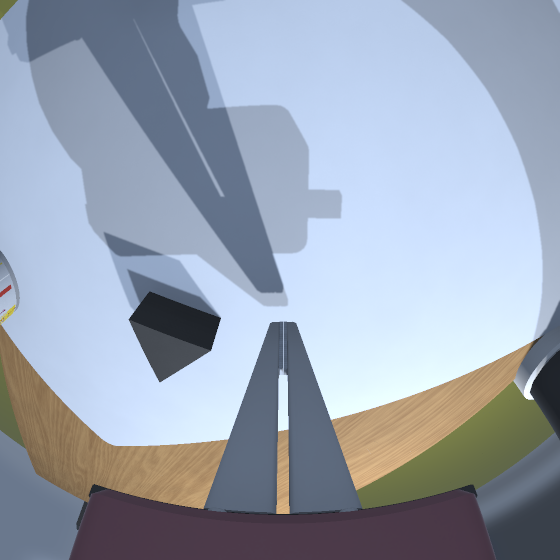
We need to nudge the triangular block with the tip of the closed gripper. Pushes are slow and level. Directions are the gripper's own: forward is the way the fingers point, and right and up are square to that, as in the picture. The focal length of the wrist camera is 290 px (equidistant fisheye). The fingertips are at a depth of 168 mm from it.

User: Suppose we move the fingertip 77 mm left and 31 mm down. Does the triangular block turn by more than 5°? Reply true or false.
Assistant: true

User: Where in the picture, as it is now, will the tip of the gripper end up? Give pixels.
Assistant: (169, 358)
